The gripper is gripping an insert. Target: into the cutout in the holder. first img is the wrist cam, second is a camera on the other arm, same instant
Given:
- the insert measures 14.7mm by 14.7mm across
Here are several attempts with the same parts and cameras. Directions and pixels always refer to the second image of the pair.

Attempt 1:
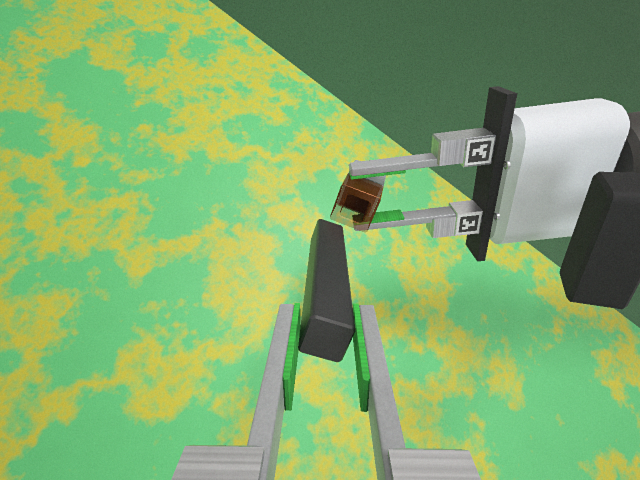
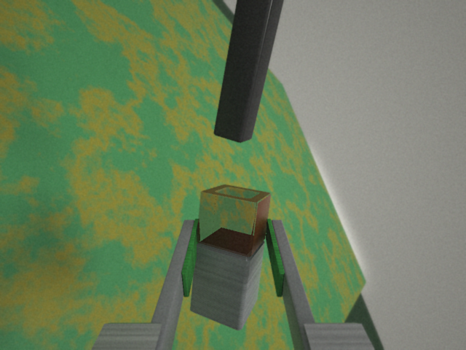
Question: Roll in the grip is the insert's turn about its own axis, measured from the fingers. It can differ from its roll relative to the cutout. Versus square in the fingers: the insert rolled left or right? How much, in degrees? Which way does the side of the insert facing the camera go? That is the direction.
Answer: left, 19 degrees
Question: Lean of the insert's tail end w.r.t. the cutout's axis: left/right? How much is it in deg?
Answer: right, 6 degrees
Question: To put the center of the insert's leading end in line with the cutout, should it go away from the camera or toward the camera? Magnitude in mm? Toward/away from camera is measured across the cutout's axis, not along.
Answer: toward, 12.0 mm

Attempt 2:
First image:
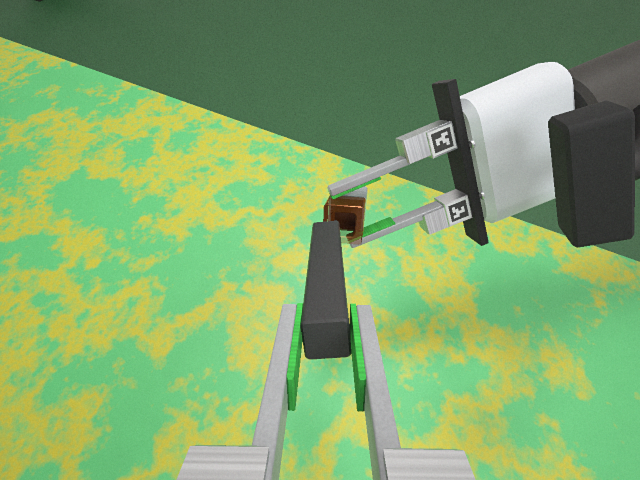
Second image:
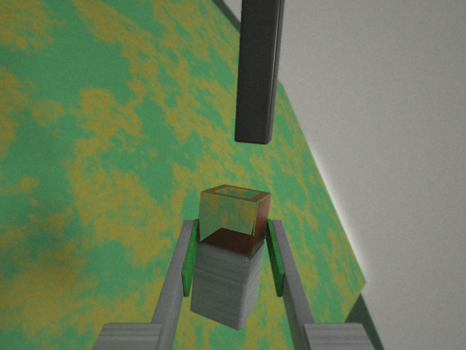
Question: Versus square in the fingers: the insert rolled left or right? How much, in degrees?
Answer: right, 5 degrees
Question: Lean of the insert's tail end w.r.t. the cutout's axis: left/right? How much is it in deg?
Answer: left, 3 degrees
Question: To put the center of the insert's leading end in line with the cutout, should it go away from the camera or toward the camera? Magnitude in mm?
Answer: toward, 5.7 mm

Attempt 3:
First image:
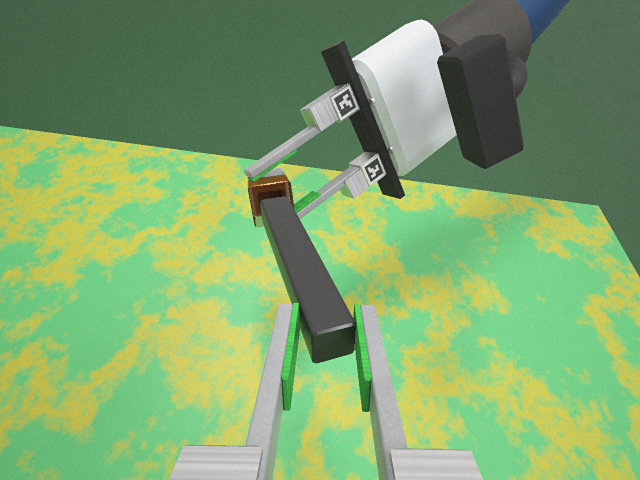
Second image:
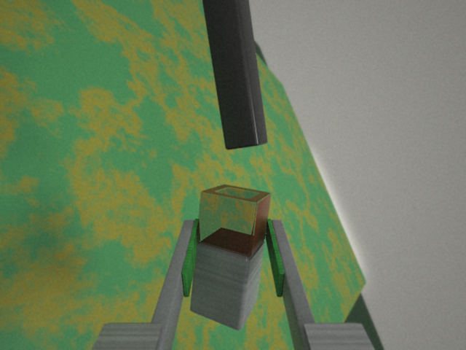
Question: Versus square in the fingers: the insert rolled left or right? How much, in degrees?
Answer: 0 degrees
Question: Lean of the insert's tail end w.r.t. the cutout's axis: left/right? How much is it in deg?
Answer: left, 15 degrees
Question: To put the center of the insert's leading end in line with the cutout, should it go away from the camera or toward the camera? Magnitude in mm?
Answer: away, 1.0 mm

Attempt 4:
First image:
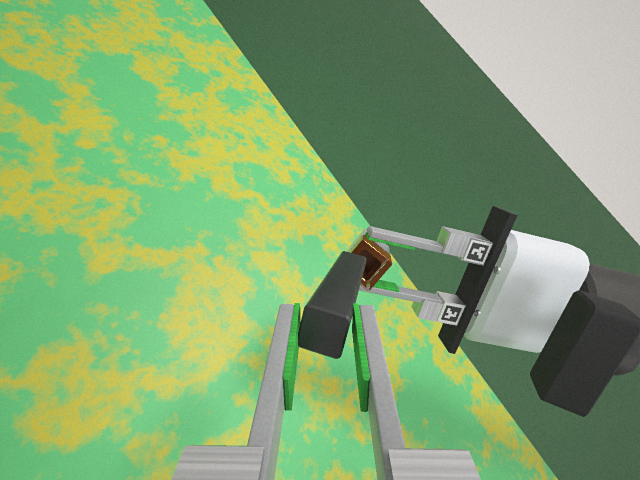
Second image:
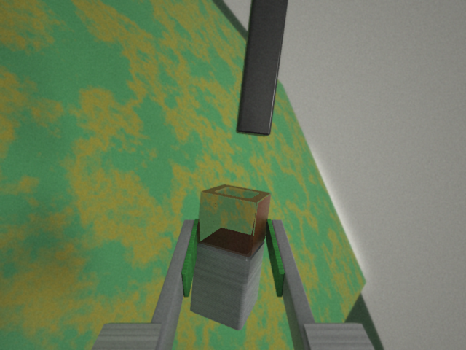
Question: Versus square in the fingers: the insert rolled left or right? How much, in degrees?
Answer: left, 14 degrees
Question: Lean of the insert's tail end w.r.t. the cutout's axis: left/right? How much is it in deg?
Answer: 0 degrees
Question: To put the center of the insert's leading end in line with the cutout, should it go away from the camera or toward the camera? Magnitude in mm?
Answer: toward, 8.9 mm
